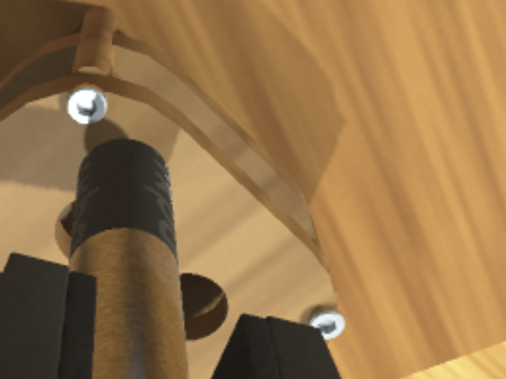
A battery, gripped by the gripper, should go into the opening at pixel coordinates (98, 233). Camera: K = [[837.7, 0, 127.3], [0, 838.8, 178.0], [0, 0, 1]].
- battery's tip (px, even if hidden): [123, 178]
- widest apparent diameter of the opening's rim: 88 px
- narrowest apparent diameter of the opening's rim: 74 px
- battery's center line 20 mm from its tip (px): [123, 281]
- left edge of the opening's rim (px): [54, 229]
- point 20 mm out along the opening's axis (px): [87, 336]
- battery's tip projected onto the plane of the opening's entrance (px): [124, 161]
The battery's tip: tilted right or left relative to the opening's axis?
left
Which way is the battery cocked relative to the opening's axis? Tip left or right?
left
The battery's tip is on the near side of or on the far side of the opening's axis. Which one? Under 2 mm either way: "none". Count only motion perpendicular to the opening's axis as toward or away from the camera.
near side
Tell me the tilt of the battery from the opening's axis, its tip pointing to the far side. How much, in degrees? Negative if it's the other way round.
-0.5
